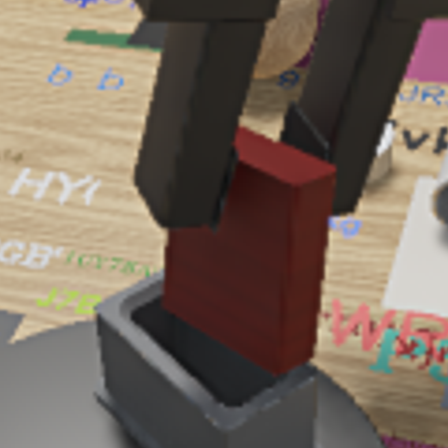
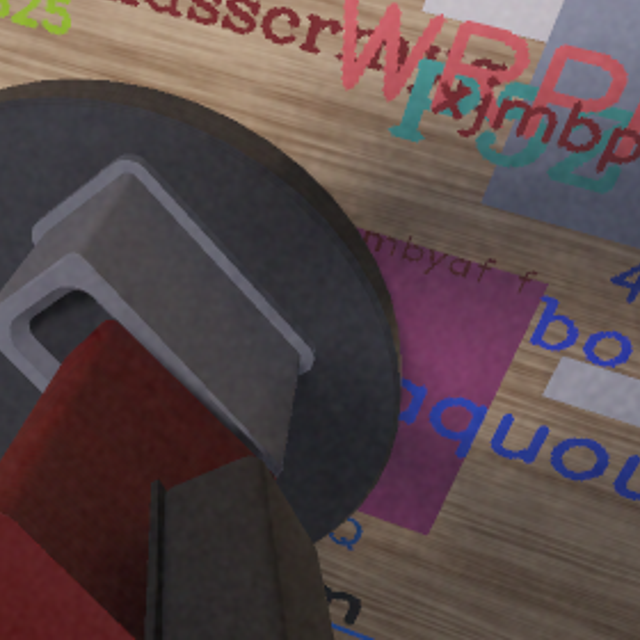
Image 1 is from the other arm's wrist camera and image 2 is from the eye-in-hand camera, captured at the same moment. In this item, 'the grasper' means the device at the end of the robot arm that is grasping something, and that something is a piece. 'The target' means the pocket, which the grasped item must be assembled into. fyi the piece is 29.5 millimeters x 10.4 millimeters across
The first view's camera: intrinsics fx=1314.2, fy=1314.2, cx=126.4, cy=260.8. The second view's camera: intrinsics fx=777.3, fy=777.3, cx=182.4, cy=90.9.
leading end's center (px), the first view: [236, 329]
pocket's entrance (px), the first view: [201, 338]
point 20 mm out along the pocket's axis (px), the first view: [195, 253]
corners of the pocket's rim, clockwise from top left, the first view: [124, 307], [176, 278], [283, 371], [229, 404]
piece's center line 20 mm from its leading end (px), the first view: [244, 228]
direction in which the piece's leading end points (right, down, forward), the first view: [-0.03, 0.88, 0.48]
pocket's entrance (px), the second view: [126, 397]
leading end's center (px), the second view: [167, 422]
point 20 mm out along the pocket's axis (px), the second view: [67, 532]
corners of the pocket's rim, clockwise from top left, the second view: [15, 333], [74, 292], [237, 462], [173, 493]
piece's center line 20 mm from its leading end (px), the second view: [131, 536]
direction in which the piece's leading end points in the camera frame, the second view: [0.17, -0.16, 0.97]
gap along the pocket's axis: 2.5 mm
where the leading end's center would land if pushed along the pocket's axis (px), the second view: [173, 407]
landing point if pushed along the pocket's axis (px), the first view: [236, 340]

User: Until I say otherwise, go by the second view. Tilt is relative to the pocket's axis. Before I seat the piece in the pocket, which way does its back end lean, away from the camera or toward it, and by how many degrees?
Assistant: Toward the camera, by 14 degrees.

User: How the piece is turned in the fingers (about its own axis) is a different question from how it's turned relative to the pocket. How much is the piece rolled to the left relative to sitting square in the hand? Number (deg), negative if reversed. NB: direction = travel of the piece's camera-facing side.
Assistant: 19

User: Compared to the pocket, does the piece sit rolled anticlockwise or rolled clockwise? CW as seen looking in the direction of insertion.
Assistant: anticlockwise

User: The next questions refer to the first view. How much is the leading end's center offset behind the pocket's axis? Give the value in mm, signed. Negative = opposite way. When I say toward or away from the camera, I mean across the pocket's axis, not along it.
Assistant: -0.9
